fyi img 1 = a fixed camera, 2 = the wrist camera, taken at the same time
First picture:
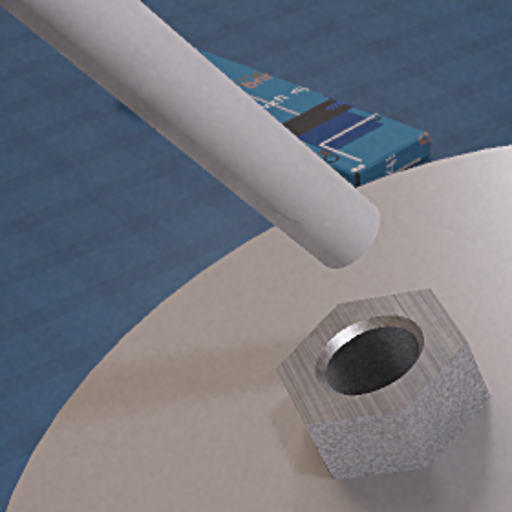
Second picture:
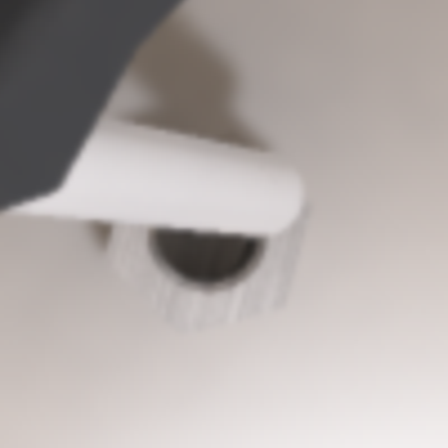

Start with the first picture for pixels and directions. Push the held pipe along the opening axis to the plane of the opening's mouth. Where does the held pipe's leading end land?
(385, 314)
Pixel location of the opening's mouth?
(369, 354)
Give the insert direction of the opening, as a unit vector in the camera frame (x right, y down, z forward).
[0.32, 0.69, 0.65]
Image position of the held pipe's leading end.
(349, 234)
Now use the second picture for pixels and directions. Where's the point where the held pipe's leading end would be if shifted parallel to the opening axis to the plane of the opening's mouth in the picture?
(255, 196)
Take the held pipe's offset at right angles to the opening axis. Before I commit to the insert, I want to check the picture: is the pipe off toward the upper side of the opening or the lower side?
It's off toward the upper side in the picture.
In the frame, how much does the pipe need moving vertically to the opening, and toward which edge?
4 mm, toward the bottom edge
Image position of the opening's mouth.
(206, 233)
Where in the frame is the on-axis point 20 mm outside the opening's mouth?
(212, 232)
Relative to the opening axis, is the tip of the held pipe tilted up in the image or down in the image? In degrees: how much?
Down, 2 degrees
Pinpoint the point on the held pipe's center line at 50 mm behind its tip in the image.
(89, 167)
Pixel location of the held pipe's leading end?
(262, 194)
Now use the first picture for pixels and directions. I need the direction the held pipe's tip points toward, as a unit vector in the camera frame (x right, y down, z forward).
[0.59, 0.44, 0.68]
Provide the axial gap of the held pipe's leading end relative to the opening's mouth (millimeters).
13 mm
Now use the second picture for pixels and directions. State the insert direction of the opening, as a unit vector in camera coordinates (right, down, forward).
[0.20, 0.06, 0.98]
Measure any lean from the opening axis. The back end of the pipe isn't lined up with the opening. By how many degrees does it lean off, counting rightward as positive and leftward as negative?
-21°
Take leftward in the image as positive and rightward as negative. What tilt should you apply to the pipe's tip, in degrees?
21°
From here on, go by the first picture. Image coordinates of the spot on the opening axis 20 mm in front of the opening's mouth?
(310, 231)
